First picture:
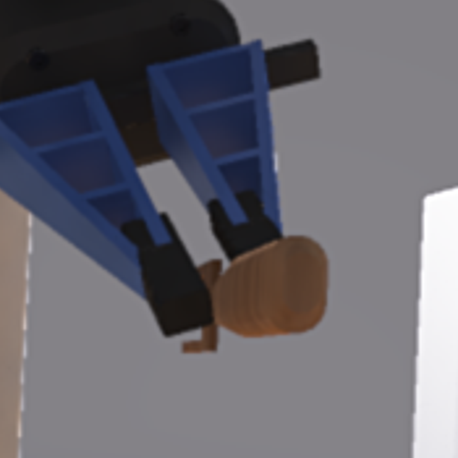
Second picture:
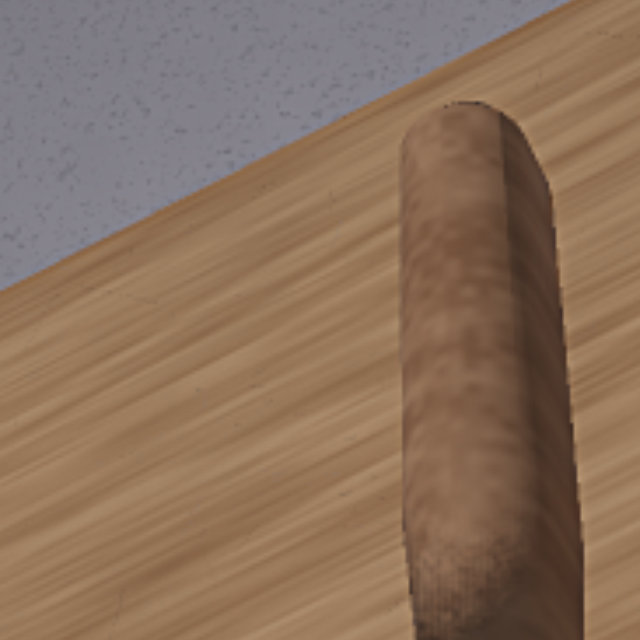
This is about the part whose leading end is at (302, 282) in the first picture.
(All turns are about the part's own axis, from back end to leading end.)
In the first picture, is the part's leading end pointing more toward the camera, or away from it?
Toward
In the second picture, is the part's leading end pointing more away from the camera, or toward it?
Away
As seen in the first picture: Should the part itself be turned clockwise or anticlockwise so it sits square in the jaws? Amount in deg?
19.1 degrees anticlockwise
